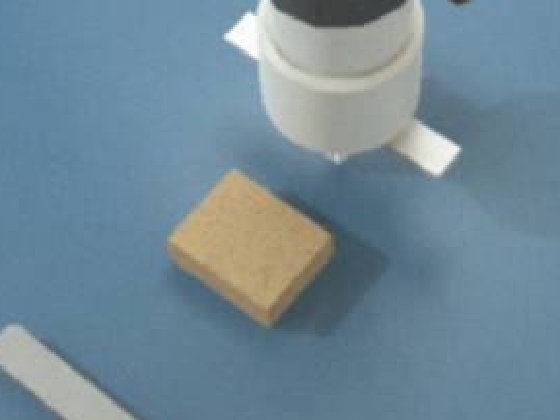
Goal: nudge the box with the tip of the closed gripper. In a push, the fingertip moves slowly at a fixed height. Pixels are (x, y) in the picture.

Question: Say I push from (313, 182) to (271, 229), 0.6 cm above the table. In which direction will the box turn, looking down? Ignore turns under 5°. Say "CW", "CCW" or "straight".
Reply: straight
